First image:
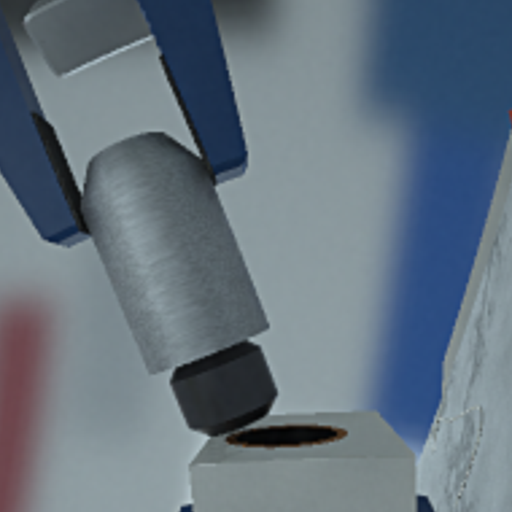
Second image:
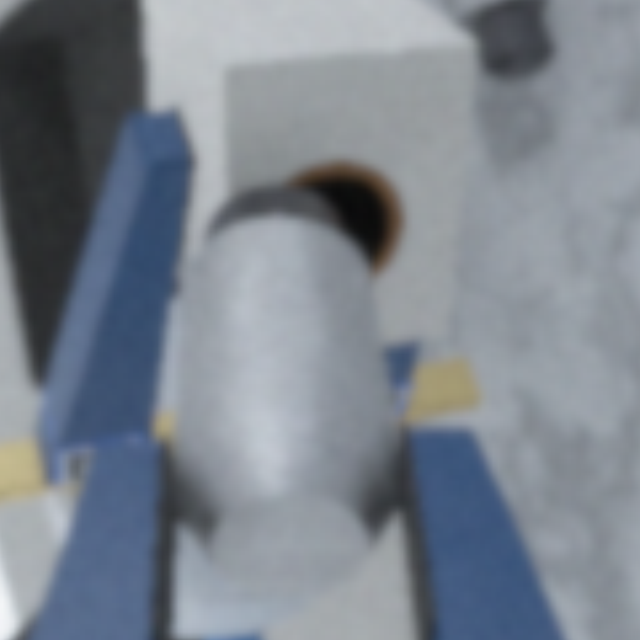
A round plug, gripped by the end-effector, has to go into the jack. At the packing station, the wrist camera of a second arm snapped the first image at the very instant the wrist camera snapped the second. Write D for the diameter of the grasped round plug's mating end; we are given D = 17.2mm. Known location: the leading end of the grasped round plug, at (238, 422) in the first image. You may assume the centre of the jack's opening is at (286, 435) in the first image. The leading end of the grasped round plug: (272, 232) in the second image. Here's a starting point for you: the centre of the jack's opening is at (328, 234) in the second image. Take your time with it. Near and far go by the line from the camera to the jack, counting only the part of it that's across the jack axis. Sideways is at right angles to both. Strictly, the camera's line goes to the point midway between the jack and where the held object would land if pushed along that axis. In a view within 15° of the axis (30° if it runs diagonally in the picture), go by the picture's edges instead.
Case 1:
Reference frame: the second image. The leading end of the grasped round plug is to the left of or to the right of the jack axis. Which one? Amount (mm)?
6 mm left
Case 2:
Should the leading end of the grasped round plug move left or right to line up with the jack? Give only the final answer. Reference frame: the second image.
right
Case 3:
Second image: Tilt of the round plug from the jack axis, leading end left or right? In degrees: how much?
16° right
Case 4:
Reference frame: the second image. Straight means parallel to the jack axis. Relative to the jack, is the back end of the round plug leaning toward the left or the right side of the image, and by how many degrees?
Toward the left side, 16 degrees
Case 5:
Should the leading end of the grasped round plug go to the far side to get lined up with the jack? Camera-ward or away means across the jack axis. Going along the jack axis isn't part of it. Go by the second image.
yes
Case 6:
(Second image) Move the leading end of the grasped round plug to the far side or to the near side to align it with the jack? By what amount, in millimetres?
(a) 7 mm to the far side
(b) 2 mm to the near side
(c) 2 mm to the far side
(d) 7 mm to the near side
a
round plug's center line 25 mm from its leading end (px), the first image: (185, 292)
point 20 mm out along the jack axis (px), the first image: (279, 320)
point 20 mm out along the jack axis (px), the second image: (389, 315)
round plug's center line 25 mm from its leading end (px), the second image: (280, 357)
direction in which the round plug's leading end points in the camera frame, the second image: [0.03, -0.75, 0.66]
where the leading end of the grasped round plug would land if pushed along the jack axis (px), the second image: (267, 224)
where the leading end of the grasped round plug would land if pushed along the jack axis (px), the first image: (239, 434)
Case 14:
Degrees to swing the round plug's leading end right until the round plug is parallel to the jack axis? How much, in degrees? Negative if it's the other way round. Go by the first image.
-17
